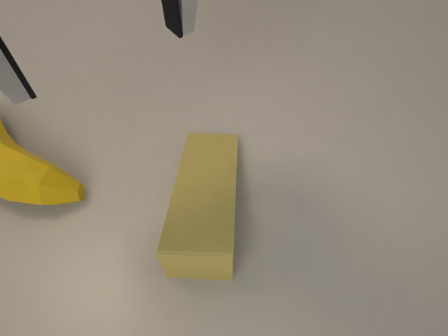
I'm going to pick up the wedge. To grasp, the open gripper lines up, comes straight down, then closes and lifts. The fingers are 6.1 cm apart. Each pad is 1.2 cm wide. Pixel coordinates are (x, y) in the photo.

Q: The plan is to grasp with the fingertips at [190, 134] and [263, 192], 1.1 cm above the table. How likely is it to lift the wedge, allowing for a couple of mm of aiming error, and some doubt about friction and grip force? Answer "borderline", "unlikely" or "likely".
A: unlikely
